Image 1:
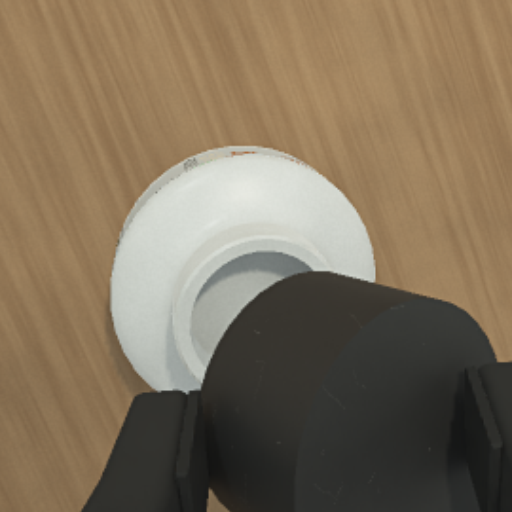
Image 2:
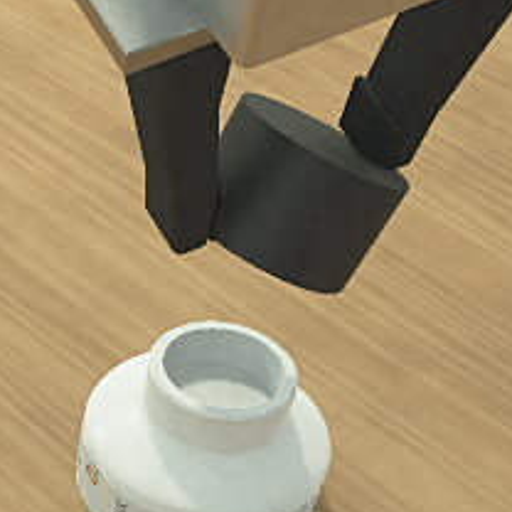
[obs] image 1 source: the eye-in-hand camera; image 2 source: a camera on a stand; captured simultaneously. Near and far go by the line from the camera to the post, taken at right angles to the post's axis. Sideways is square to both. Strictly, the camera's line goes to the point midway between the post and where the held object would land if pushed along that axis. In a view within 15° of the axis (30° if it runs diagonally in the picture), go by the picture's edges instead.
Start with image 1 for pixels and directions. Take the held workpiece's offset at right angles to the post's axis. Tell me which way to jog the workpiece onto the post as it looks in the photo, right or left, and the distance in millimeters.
Left, 2.3 millimeters
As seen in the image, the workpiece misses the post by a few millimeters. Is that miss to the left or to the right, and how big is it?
To the right, 2.3 mm
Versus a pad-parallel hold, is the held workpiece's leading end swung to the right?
No
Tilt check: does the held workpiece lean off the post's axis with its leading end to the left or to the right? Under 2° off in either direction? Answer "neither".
Left
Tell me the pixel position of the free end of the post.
(262, 320)
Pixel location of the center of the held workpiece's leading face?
(304, 394)
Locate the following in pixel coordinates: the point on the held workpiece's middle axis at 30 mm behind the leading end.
(411, 445)
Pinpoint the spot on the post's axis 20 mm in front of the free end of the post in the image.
(275, 352)
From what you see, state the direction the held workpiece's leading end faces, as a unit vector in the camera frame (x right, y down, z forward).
[-0.64, 0.02, 0.77]
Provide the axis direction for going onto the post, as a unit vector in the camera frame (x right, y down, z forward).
[-0.26, -0.08, 0.96]
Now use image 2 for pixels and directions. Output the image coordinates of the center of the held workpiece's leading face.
(262, 244)
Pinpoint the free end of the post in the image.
(223, 367)
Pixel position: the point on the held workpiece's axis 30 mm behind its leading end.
(325, 141)
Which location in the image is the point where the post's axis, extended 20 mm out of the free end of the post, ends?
(238, 312)
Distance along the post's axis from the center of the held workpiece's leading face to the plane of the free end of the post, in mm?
42.0 mm
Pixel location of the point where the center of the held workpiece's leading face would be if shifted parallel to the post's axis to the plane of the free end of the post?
(229, 364)
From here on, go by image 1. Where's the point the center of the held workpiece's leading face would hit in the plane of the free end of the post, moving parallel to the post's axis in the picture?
(271, 317)
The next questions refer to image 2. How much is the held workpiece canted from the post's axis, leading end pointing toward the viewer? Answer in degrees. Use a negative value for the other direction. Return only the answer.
20
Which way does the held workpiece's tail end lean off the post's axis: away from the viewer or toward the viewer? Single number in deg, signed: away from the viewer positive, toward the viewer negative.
20
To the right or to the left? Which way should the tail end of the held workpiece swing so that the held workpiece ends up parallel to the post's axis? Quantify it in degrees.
Left, 17°
